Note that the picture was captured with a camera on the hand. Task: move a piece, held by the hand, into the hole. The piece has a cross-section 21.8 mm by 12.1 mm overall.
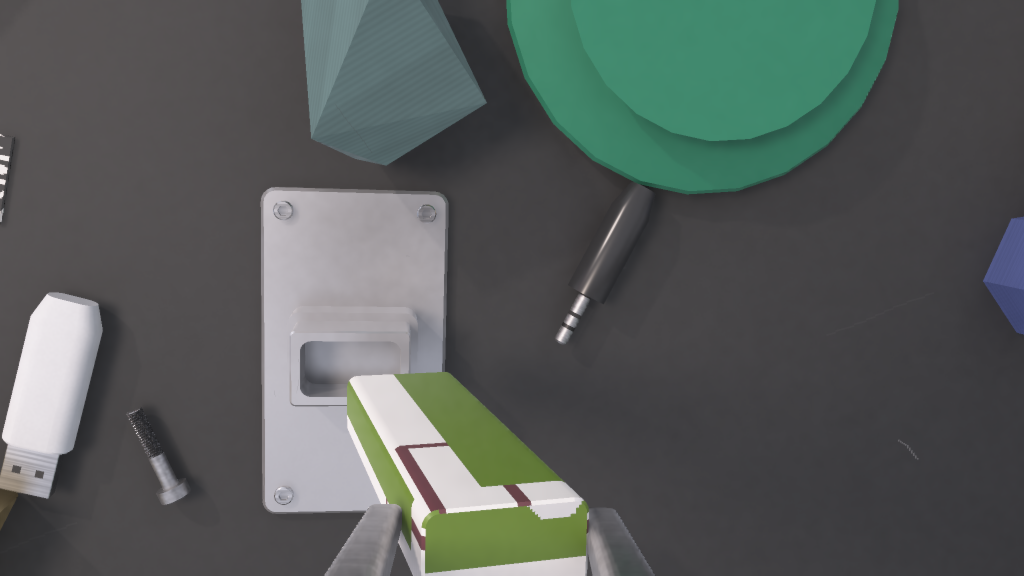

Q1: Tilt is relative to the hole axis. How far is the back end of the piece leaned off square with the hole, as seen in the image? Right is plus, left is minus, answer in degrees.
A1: 9°
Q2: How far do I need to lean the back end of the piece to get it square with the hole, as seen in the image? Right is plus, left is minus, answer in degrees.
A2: -9°
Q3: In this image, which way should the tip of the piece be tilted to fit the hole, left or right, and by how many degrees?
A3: Right, 9 degrees
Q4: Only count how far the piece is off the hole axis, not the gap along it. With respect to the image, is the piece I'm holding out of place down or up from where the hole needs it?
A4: down
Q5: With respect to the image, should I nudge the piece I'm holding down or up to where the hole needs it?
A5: up
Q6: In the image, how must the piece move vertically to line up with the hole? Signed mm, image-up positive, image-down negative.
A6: +1.6 mm
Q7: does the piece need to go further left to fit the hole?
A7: yes
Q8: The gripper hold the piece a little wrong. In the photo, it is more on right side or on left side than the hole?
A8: Right side
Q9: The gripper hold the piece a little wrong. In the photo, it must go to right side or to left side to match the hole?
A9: Left side
